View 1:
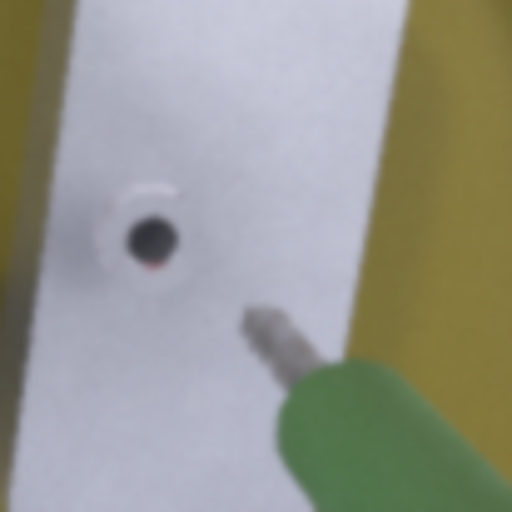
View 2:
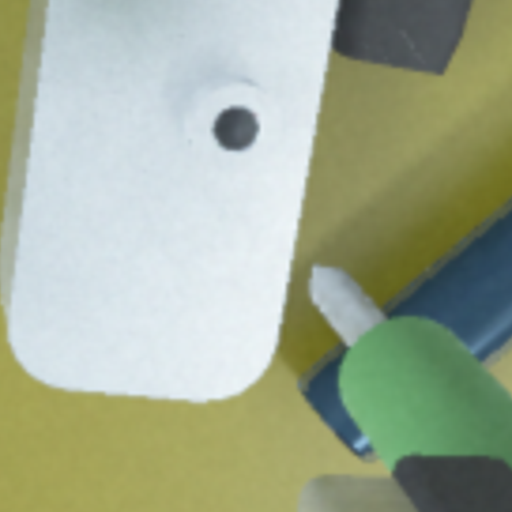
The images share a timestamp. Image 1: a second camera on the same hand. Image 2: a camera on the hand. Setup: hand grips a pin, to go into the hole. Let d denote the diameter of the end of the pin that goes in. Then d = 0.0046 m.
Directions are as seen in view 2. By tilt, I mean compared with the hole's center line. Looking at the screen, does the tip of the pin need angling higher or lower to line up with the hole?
Higher
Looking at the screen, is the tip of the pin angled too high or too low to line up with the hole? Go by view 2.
Too low
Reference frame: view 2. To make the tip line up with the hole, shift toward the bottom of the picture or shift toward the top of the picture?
Up
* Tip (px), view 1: (247, 307)
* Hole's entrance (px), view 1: (153, 242)
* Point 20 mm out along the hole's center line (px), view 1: (189, 285)
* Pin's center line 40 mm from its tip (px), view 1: (377, 463)
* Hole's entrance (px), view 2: (236, 129)
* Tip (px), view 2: (315, 268)
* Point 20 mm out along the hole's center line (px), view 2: (269, 169)
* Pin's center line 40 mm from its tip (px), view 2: (429, 408)
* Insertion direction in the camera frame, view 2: [0.00, -0.30, 0.95]
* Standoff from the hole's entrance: 44.4 mm
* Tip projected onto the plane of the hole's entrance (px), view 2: (235, 161)
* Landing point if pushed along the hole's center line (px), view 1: (154, 206)
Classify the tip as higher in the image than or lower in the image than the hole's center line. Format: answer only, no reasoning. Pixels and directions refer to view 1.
Higher
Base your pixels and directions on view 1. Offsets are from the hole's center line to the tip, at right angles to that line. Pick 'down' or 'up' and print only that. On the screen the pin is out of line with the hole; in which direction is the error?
up
